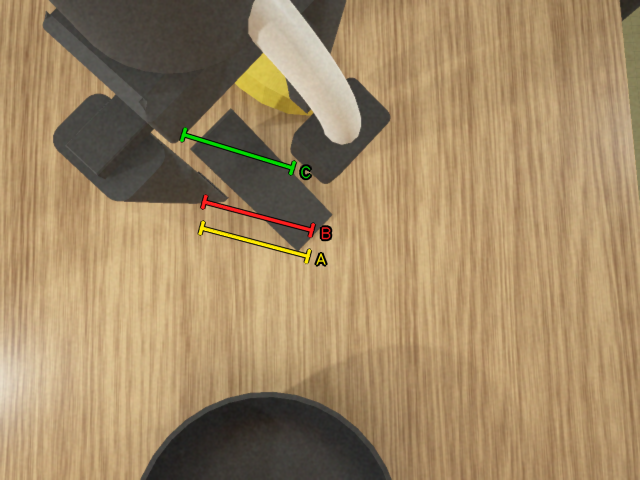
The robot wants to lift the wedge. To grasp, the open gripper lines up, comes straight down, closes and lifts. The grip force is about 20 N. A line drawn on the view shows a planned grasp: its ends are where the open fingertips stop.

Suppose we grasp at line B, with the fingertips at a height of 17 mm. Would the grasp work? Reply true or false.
false
